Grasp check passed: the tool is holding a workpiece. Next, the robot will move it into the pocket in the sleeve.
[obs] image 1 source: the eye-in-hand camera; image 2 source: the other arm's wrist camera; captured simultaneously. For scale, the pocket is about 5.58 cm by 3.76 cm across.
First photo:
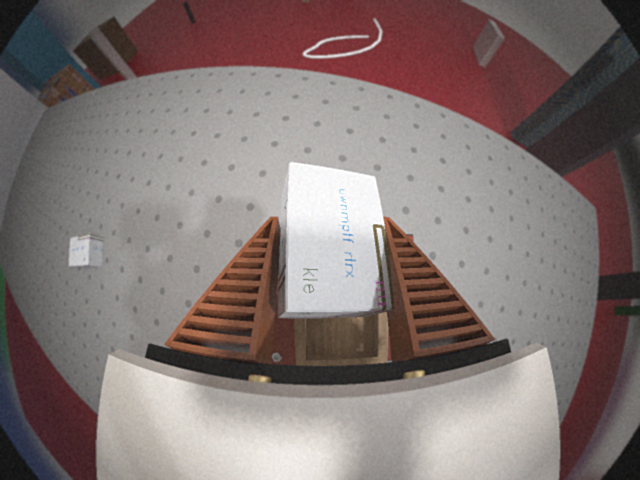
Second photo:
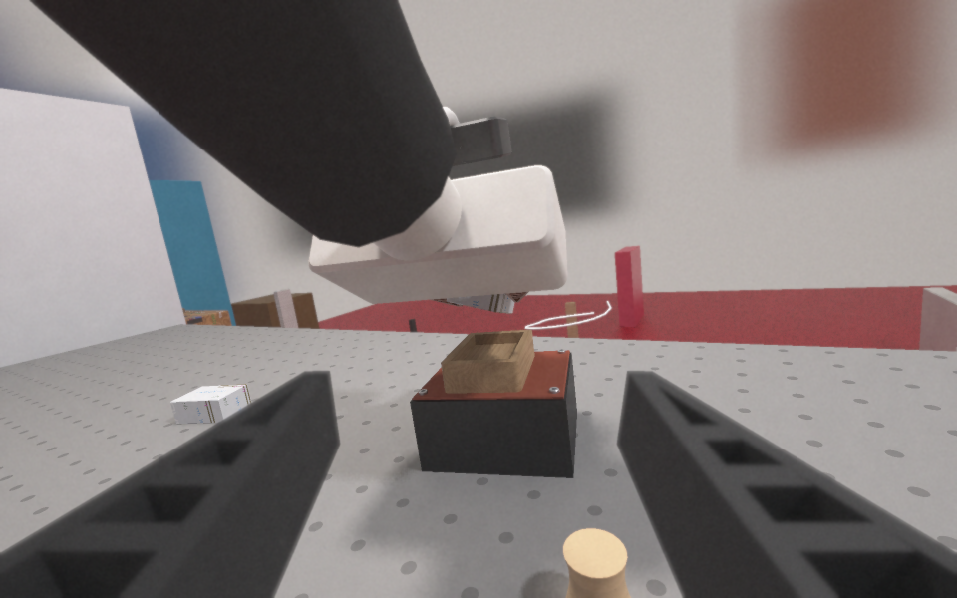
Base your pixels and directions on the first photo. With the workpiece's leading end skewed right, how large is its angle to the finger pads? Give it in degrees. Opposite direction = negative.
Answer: -16
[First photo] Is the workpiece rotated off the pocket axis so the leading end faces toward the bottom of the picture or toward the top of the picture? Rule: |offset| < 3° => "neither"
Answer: down
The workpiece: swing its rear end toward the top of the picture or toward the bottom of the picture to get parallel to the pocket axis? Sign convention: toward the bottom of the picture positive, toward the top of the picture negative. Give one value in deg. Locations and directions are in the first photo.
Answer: 15
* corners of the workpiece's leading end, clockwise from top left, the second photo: [447, 301], [469, 304], [511, 313], [496, 312]
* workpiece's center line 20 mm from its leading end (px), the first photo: [337, 233]
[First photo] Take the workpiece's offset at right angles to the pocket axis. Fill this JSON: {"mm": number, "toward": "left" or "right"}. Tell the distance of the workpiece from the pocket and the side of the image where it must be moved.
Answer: {"mm": 10.4, "toward": "right"}
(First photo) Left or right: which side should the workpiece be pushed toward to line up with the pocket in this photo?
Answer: right
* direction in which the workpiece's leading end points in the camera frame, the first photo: [-0.27, 0.40, 0.88]
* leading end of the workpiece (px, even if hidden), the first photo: [321, 253]
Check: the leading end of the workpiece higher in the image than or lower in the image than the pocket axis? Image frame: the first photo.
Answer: higher
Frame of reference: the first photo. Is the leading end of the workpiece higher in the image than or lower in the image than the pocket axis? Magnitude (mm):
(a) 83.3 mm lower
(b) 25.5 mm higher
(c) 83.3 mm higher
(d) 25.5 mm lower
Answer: b
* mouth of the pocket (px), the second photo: [490, 345]
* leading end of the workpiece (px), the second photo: [481, 308]
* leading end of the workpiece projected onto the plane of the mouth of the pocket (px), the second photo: [485, 334]
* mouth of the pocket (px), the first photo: [342, 307]
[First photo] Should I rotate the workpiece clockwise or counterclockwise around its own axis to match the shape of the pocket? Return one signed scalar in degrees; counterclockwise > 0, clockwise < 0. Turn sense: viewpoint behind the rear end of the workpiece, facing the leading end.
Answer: 1
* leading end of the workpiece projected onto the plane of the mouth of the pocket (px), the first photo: [321, 257]
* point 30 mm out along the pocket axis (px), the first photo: [349, 317]
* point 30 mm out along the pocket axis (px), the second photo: [484, 301]
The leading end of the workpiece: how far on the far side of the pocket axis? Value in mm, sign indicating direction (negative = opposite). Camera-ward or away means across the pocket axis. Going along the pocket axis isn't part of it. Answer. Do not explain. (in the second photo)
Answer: 27.4
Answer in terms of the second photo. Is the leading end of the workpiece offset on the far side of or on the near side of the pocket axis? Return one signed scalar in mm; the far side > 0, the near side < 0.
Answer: 27.4
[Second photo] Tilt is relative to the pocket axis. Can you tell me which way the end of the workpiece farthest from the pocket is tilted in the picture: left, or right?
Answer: Right
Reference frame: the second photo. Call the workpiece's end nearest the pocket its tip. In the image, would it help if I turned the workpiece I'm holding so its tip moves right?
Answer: Yes
